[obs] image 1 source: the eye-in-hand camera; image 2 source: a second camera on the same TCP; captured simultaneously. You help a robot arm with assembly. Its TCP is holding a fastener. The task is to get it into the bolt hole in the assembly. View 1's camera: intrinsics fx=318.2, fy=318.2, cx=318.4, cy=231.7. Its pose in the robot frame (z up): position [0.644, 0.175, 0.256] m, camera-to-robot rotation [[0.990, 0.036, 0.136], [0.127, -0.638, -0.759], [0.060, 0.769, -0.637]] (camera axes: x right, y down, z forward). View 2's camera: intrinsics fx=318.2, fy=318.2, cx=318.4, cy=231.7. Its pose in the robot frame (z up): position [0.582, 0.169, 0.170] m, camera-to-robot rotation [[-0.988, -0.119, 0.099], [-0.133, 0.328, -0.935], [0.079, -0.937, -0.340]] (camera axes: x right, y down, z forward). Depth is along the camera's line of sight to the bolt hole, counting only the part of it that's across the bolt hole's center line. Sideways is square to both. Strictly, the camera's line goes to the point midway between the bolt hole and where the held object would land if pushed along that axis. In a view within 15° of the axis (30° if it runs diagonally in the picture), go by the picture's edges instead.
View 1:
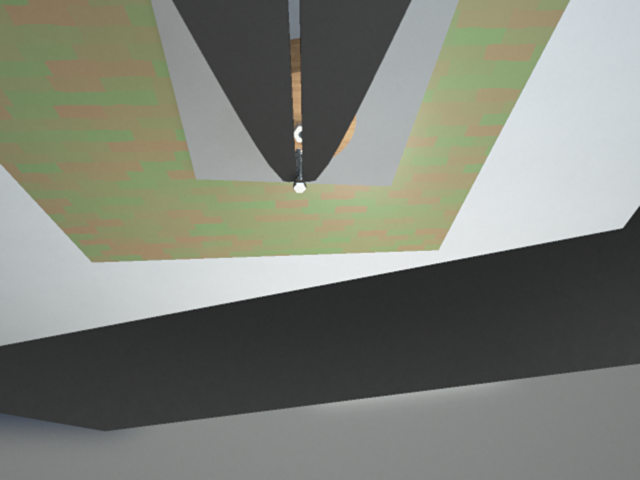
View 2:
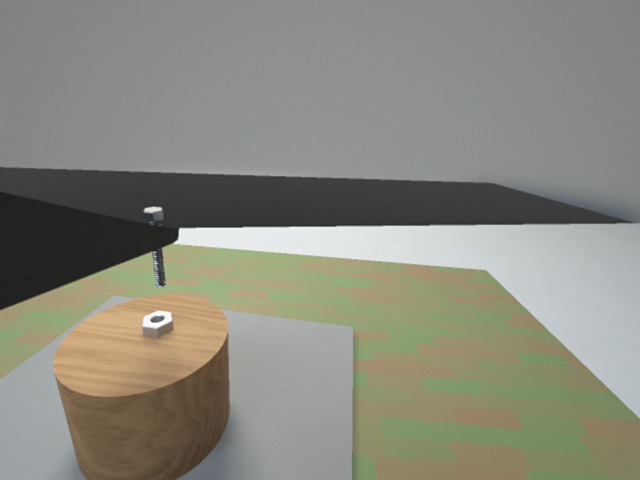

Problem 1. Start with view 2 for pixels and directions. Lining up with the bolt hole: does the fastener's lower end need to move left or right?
Left
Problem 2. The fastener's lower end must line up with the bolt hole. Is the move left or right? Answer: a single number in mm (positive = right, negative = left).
-2.5
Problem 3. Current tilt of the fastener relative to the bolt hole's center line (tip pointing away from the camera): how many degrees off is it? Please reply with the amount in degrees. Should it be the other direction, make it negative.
0
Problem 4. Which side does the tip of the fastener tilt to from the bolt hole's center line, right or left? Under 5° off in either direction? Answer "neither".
neither
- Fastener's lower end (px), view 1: (298,150)
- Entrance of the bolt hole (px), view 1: (303,134)
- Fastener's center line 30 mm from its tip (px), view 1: (299,185)
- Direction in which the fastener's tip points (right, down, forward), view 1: [-0.06, -0.77, 0.64]
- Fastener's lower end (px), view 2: (160,285)
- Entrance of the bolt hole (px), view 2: (157,318)
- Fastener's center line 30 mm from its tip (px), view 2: (153,214)
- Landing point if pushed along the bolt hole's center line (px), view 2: (164,319)
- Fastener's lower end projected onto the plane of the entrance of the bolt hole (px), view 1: (298,134)
